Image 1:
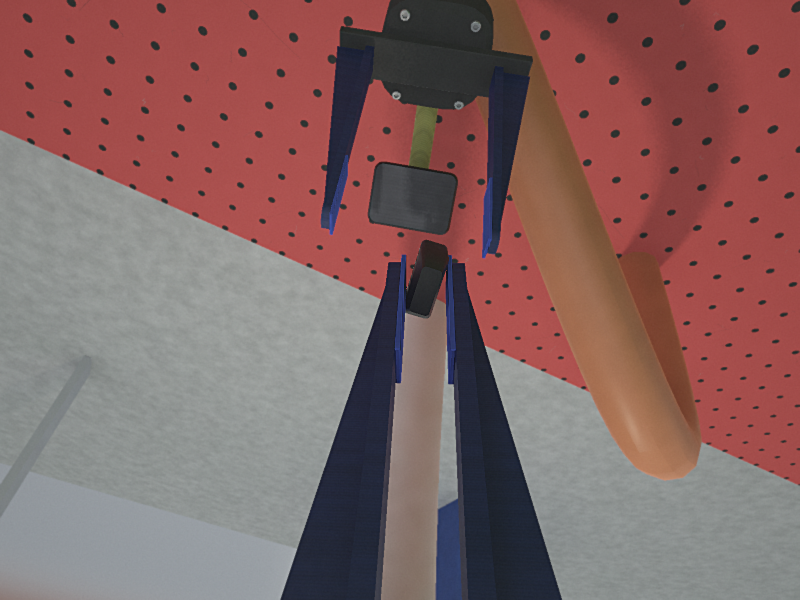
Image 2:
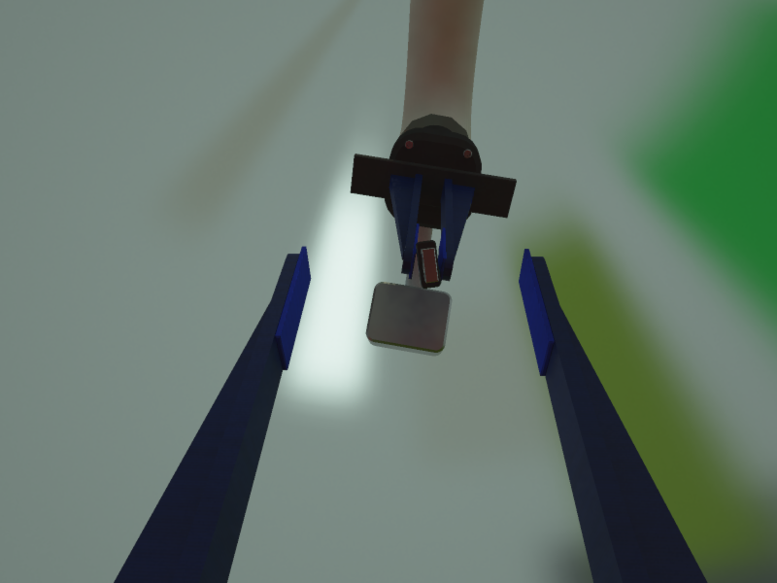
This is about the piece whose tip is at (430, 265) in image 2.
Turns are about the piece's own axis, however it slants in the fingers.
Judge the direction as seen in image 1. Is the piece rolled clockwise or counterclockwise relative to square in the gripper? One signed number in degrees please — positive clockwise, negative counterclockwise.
17

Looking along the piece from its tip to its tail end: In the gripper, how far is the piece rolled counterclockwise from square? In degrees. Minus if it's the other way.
17

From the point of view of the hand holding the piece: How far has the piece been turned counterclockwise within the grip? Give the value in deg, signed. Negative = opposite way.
-17

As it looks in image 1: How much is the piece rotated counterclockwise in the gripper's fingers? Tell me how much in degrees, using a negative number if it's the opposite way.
-17
